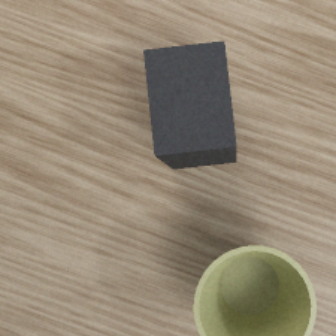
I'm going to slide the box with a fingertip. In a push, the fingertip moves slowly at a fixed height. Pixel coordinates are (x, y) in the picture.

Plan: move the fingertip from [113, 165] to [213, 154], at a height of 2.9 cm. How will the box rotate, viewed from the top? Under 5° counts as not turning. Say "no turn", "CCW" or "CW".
CCW
